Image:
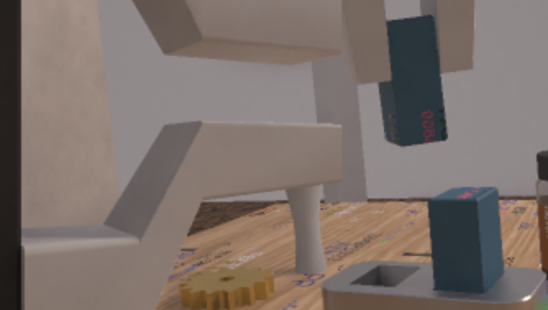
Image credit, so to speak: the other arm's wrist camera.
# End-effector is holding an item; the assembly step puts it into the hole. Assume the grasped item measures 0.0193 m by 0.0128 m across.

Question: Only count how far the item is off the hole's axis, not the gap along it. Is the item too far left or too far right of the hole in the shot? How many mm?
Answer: Right, 11.1 mm
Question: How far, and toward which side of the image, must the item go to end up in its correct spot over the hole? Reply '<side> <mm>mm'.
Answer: left 11.1mm
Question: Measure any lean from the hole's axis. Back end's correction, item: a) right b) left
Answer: a
